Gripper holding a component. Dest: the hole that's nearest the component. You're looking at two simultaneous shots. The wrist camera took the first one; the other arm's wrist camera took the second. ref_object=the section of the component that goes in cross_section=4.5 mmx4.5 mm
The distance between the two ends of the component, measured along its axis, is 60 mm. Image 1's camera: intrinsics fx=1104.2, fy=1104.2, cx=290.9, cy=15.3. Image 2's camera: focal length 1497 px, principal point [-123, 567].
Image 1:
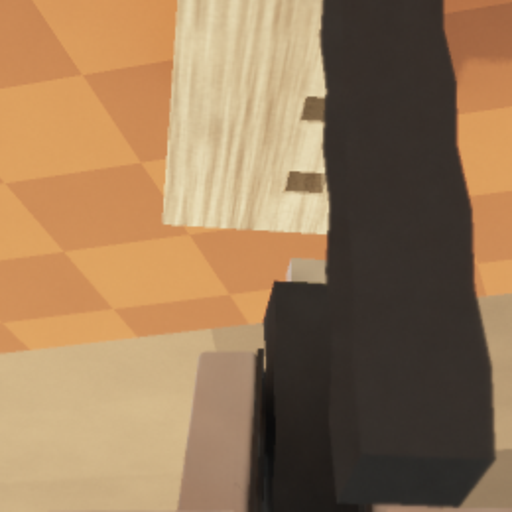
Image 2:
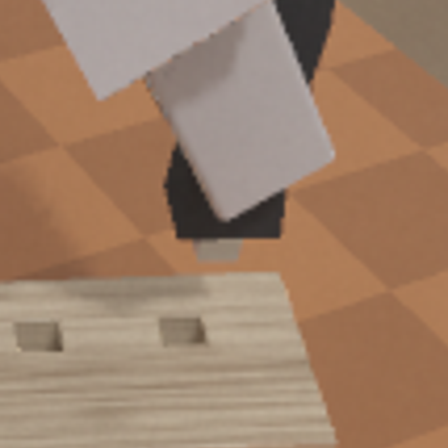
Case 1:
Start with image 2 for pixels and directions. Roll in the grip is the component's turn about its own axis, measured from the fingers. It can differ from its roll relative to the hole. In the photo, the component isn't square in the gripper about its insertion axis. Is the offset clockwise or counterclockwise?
Clockwise

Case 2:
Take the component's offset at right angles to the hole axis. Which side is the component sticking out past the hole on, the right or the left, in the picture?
right

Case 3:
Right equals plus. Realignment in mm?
-1.7 mm

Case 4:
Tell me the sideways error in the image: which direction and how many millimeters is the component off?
Right, 1.7 mm

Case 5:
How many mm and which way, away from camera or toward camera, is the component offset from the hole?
0.6 mm away from the camera.

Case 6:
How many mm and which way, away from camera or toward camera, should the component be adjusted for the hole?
0.6 mm toward the camera.
